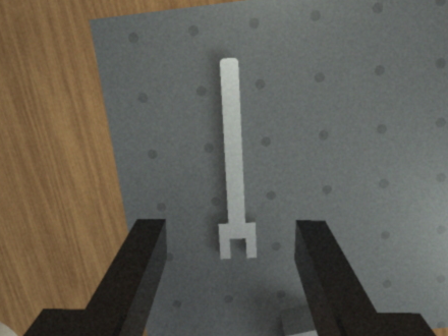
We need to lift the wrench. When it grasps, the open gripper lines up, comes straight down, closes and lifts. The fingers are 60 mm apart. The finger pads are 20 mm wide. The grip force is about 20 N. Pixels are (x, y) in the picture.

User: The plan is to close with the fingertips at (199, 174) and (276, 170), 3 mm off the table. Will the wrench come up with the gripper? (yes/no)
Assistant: yes
